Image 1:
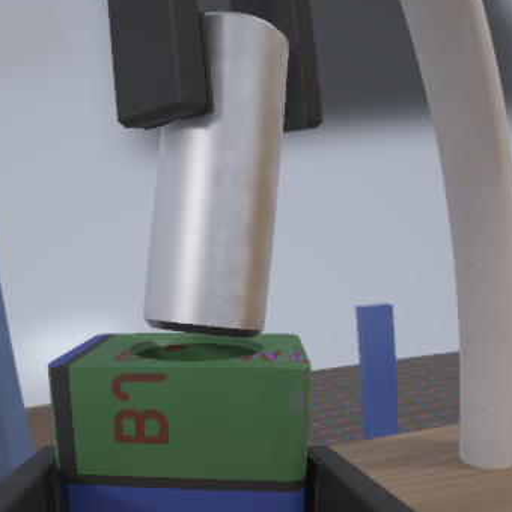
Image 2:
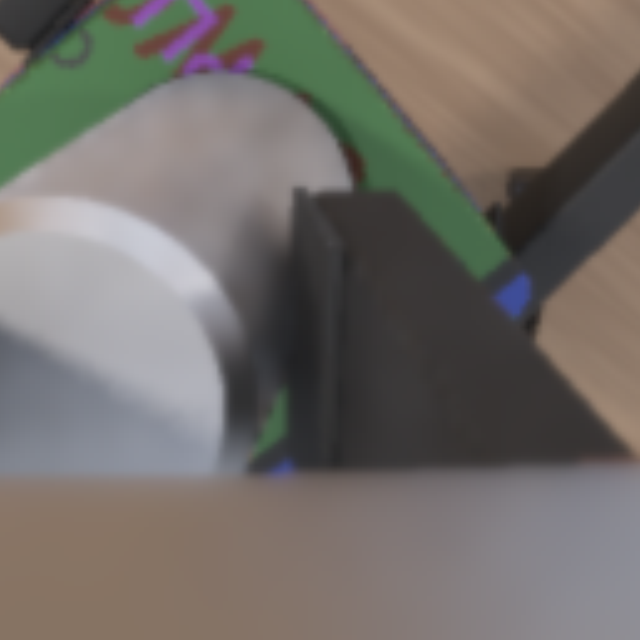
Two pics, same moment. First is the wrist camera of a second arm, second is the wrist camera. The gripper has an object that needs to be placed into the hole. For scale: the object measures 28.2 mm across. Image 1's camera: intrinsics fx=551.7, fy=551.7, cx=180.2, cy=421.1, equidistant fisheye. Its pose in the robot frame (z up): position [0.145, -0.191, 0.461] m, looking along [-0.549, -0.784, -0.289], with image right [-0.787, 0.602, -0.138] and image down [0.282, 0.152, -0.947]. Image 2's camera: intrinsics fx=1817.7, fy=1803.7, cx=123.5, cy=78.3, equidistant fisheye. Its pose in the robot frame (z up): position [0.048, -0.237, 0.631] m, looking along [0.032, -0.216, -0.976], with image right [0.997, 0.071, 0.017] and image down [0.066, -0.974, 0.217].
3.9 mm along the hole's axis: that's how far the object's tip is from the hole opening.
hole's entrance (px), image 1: (196, 347)
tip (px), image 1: (202, 331)
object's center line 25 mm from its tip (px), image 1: (213, 225)
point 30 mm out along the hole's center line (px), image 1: (193, 219)
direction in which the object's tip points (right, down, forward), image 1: [-0.10, 0.97, 0.21]
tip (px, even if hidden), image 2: (223, 199)
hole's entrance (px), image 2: (225, 210)
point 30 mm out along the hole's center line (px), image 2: (225, 273)
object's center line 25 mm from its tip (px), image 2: (181, 248)
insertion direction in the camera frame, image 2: [0.05, -0.13, 0.99]
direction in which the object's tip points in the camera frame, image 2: [0.21, -0.12, 0.97]
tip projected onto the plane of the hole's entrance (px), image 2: (223, 192)
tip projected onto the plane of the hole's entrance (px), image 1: (202, 348)

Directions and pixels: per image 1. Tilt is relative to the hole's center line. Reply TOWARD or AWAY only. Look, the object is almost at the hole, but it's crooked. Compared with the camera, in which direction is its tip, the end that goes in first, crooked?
TOWARD

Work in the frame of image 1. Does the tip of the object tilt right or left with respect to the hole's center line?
left

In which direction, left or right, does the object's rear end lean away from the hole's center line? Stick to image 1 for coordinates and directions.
right

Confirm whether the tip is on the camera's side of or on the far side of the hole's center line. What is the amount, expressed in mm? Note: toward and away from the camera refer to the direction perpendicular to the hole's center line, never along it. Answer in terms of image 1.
1 mm to the camera's side

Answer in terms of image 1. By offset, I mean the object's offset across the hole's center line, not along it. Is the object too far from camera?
No

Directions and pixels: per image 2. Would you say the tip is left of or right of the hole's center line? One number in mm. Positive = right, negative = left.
0
